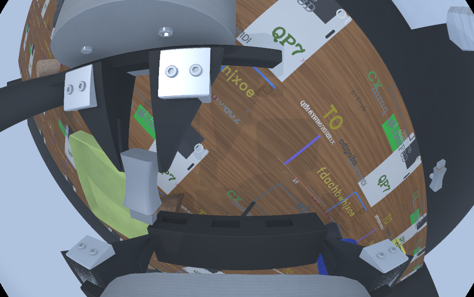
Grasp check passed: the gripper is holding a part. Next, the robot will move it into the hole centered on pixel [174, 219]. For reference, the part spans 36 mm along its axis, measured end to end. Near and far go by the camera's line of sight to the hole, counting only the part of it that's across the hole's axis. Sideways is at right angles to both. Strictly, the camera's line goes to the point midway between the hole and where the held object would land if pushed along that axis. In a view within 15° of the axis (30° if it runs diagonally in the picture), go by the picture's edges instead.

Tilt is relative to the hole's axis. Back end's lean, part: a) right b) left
a

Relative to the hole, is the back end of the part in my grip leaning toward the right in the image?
Yes

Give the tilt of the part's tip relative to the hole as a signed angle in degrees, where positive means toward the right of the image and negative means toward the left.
-8.7°

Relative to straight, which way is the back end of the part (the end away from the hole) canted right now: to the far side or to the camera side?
Camera side

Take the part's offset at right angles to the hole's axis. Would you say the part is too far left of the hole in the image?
Yes

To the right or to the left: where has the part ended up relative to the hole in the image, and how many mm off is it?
To the left, 16.7 mm

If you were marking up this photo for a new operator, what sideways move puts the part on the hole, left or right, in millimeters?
Right, 16.7 mm

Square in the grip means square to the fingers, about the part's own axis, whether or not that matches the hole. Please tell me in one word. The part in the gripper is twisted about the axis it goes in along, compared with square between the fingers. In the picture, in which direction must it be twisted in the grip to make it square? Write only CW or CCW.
CCW
